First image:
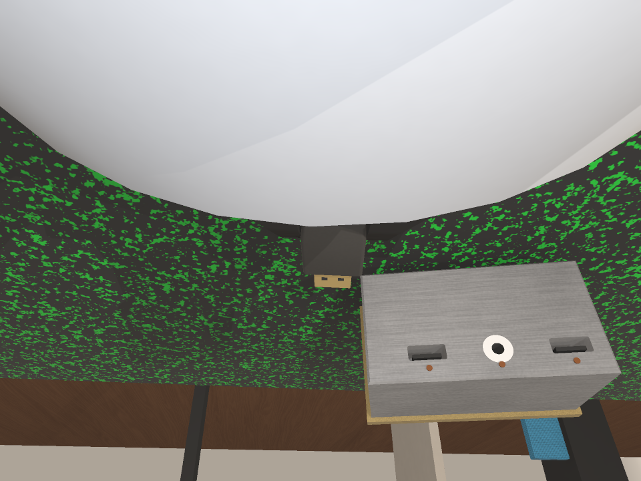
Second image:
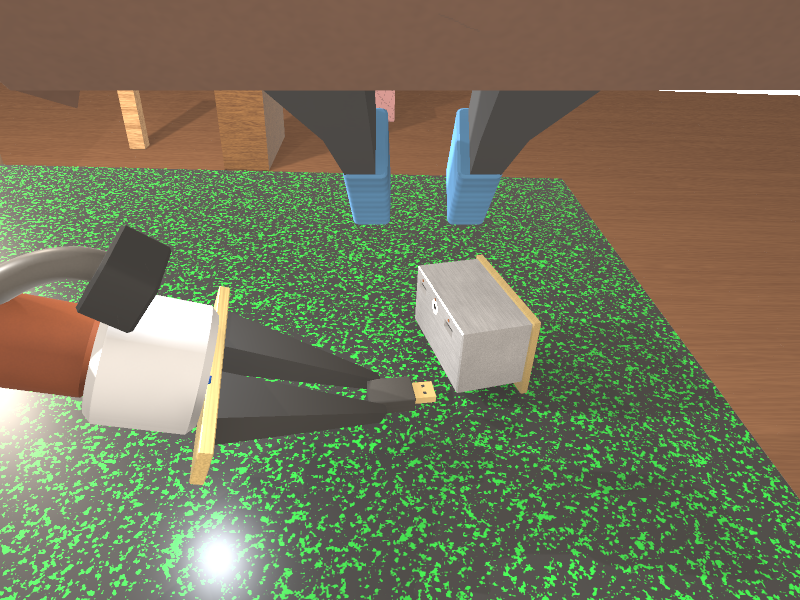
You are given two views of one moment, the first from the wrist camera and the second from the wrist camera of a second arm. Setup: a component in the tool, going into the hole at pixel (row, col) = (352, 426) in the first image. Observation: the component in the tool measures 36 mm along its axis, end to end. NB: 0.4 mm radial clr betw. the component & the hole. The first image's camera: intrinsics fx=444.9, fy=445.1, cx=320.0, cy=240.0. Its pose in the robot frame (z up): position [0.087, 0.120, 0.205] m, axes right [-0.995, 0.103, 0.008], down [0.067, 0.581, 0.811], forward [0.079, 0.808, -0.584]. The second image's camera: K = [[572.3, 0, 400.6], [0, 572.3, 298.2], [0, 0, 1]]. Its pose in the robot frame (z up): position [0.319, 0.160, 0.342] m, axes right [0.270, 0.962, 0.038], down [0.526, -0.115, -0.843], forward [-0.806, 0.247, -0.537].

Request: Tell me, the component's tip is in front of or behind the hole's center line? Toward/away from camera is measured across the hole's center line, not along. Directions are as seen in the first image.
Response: behind
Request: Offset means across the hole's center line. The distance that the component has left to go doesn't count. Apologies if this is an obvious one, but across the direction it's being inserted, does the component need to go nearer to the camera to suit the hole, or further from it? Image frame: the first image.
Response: nearer
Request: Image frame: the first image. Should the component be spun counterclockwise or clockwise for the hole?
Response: Counterclockwise
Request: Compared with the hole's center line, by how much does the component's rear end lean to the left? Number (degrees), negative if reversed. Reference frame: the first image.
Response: -6
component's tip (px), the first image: (332,281)
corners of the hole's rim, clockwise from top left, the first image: (406,345), (444,343), (447,358), (408,360)
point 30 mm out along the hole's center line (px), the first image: (434,312)
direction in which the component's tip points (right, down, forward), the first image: [0.01, 0.58, 0.82]
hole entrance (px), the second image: (448,328)
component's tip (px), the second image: (433,391)
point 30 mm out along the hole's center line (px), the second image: (398,335)
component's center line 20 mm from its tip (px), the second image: (398,394)
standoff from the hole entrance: 18.1 mm
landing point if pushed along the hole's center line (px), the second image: (464,386)
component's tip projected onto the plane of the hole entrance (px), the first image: (337,306)
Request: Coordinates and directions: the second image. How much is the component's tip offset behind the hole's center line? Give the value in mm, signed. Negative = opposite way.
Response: -10.1
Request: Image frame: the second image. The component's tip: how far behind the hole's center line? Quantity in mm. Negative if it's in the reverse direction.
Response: -10.1
